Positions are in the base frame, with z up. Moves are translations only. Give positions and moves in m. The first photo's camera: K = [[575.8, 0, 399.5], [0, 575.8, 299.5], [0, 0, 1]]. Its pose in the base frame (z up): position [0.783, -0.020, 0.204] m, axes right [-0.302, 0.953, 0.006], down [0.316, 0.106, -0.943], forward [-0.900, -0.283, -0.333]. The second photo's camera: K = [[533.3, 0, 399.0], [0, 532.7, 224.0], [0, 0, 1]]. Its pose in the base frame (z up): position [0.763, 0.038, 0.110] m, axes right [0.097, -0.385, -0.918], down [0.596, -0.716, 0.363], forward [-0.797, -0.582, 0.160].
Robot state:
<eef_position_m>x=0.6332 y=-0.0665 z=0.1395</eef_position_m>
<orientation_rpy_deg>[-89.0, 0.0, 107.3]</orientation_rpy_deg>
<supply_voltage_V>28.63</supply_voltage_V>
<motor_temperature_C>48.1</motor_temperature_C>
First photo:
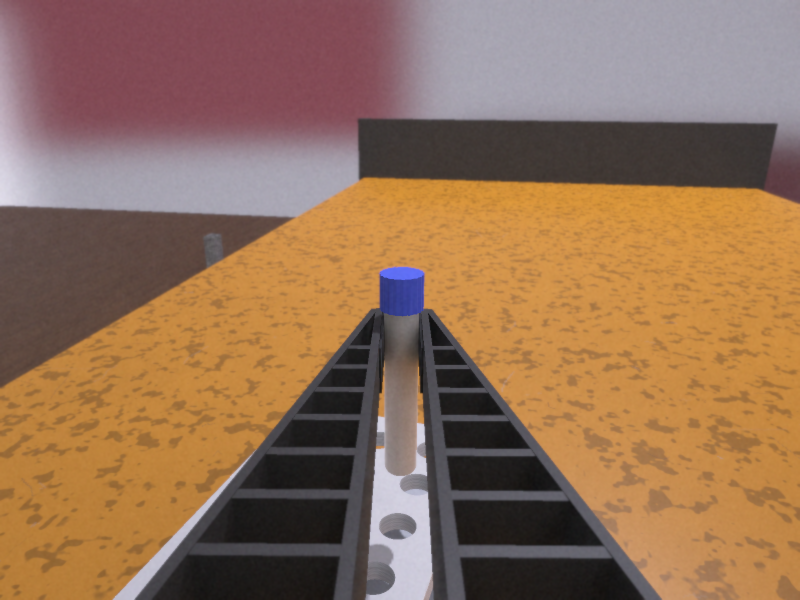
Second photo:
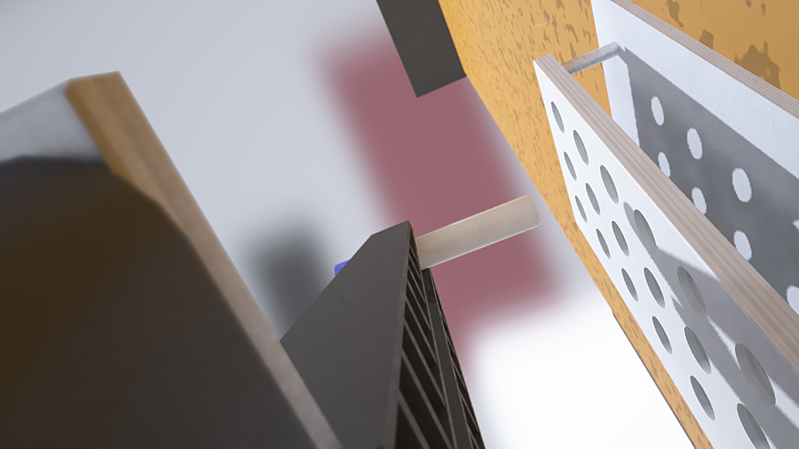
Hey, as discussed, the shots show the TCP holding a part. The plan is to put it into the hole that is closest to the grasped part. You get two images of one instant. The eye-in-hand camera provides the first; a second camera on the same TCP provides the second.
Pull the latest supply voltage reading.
28.63 V

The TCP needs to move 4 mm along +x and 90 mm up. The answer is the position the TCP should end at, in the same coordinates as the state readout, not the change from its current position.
x=0.6372 y=-0.0665 z=0.2295
